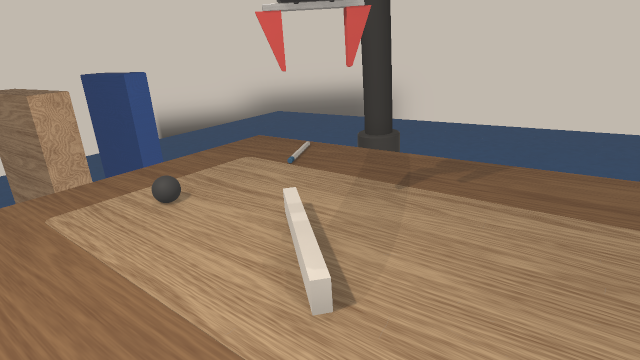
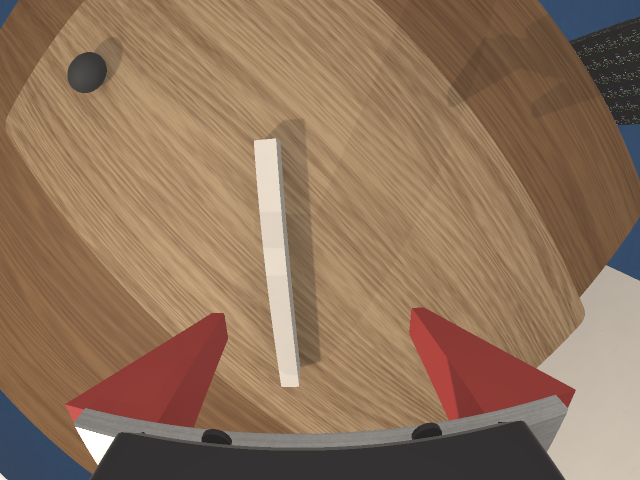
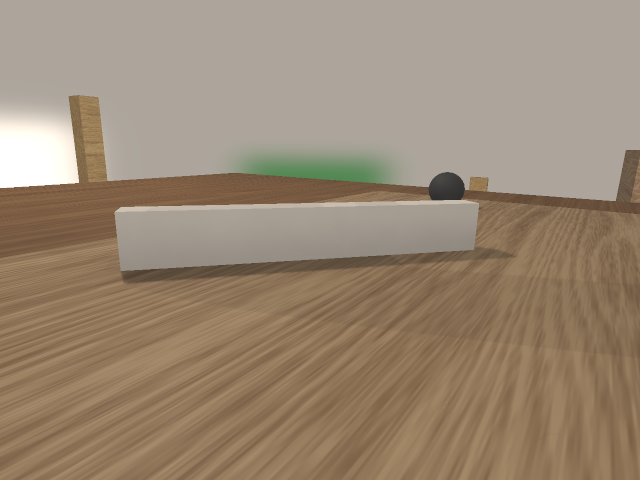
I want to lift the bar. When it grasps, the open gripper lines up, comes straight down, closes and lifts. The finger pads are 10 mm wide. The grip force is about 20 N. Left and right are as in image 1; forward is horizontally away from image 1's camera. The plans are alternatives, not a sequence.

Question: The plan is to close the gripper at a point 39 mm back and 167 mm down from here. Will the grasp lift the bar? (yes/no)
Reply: no

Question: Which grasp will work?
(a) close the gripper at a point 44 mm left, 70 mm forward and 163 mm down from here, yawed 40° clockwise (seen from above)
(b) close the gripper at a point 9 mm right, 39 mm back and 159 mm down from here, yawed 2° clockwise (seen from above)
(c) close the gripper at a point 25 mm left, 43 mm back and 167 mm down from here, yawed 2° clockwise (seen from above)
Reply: (c)

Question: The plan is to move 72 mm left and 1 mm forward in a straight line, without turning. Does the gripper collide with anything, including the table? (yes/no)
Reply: no

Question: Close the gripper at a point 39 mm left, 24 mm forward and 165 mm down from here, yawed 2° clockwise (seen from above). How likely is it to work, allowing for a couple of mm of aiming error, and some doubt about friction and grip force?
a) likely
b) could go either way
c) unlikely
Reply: a
